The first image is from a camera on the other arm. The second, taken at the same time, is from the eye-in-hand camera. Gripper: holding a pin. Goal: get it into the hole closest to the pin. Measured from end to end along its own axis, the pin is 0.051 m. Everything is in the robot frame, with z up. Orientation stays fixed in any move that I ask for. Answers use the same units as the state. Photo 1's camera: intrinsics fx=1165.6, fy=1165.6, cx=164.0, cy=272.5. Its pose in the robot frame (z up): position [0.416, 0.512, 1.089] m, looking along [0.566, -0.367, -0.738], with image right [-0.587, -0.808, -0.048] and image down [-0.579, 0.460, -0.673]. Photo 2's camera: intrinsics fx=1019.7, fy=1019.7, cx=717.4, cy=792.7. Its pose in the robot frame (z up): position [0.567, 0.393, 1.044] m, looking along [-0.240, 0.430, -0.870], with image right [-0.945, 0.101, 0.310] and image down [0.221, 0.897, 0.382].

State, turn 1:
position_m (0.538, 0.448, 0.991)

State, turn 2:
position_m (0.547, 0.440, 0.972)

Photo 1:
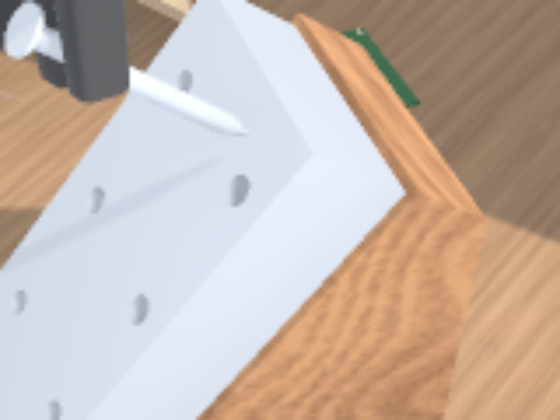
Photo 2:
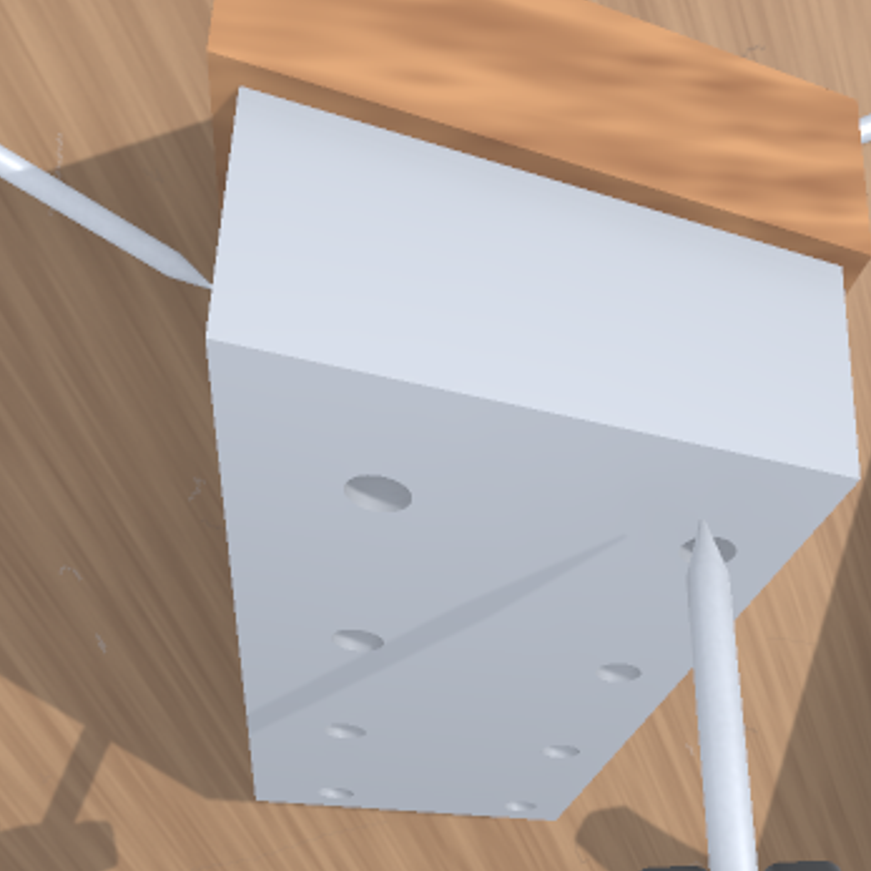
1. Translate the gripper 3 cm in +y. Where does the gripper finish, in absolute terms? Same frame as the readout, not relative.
(0.547, 0.470, 0.972)
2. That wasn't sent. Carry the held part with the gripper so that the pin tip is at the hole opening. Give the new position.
(0.544, 0.445, 0.963)
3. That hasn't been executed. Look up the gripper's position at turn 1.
(0.538, 0.448, 0.991)
